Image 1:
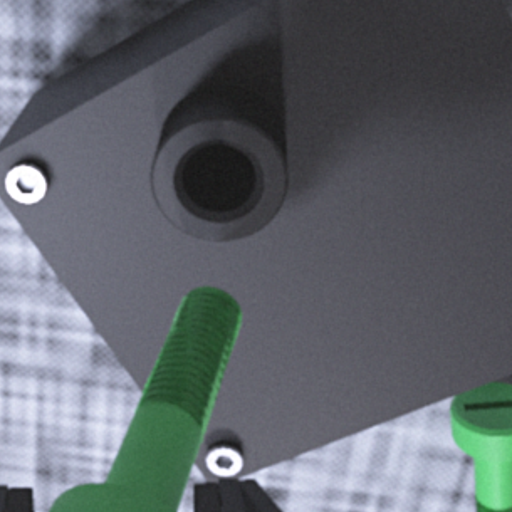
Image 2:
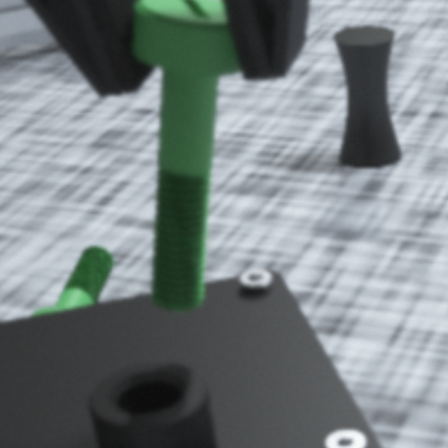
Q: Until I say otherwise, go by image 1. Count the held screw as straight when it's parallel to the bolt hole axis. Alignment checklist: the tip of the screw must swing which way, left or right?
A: left
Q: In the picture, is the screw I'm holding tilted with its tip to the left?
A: No
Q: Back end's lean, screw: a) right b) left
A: b
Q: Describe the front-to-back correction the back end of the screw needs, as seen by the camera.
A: Leaning toward the camera
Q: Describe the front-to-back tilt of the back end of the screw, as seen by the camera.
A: Leaning away from the camera
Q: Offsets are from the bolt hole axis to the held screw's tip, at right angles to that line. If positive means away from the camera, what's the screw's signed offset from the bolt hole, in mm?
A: +14 mm
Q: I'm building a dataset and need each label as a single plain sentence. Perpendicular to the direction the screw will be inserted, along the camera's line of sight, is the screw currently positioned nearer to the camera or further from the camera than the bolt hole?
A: It is positioned further from the camera.
